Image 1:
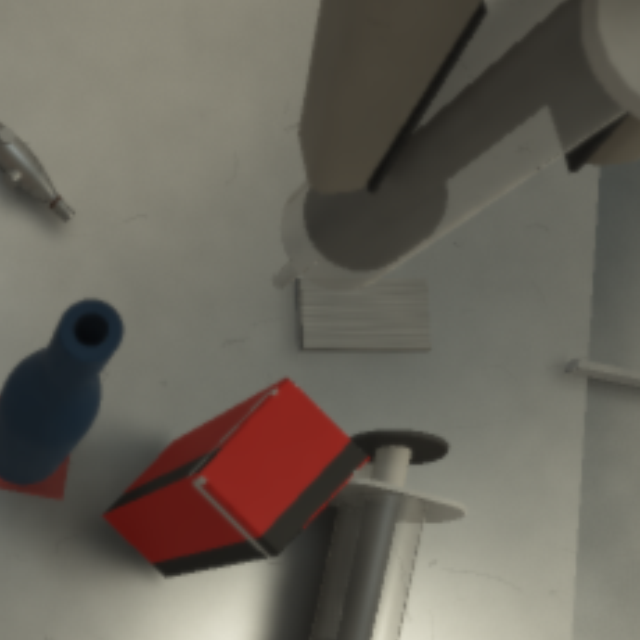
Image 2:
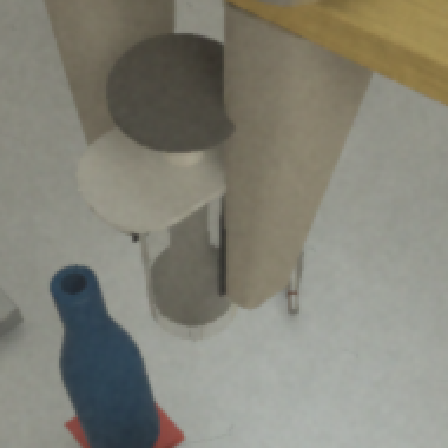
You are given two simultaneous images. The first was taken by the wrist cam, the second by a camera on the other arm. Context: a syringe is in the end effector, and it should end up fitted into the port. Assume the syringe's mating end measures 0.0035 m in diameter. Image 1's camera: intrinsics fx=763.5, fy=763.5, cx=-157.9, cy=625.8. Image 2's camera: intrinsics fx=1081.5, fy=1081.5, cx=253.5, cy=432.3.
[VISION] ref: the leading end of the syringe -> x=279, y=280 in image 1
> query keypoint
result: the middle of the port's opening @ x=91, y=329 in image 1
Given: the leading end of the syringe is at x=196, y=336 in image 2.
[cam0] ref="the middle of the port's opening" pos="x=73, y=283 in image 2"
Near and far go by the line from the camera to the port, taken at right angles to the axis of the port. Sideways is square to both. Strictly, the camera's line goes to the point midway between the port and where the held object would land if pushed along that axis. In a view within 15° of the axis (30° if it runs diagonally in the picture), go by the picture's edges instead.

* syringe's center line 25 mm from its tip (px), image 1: x=380, y=197
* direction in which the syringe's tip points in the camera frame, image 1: [-0.03, 0.04, 1.00]
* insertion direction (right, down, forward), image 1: [0.07, 0.05, 1.00]
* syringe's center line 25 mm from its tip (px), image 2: x=192, y=279
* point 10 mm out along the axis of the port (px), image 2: x=64, y=258
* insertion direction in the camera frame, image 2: [0.05, 0.47, 0.88]
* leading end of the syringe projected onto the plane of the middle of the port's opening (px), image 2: x=196, y=337
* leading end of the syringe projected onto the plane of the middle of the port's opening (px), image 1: x=278, y=281
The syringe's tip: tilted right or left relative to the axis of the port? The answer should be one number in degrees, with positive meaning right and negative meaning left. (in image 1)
-5
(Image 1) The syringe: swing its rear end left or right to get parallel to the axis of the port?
left
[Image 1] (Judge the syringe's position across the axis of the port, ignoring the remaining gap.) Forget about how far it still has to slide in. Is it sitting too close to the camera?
No
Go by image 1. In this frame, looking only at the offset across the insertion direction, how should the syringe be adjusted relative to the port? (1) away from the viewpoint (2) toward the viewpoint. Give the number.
2
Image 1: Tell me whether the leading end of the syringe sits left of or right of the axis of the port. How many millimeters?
21.1 mm right
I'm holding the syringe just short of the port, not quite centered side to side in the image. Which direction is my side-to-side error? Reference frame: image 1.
Rightward.
